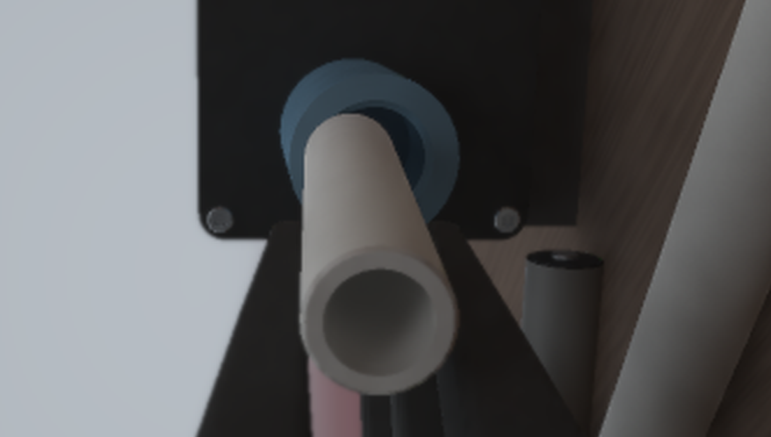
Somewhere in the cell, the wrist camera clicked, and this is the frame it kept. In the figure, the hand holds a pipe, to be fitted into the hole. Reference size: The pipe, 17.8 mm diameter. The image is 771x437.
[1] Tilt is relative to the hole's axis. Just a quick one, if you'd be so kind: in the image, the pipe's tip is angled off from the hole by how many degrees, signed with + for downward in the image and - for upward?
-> -2°
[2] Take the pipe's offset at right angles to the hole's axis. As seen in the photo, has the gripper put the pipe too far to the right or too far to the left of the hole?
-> It has put it too far to the left.
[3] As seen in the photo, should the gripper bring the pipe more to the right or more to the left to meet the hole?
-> It should bring it more to the right.
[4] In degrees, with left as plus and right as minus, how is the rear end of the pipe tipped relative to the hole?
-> +3°
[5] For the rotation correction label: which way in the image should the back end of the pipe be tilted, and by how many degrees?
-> Right, 3°
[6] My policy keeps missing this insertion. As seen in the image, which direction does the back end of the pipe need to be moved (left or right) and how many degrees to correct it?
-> Right, 3 degrees
